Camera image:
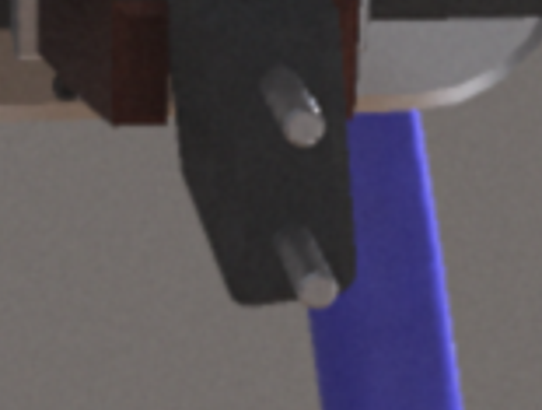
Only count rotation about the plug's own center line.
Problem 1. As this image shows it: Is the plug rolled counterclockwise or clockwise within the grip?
counterclockwise
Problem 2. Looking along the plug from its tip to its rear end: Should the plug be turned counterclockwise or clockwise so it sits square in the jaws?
clockwise
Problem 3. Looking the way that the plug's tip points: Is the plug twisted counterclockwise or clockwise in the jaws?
clockwise
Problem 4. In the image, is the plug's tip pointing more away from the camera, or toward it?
toward
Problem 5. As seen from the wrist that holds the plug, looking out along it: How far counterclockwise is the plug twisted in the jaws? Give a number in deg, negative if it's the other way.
-6
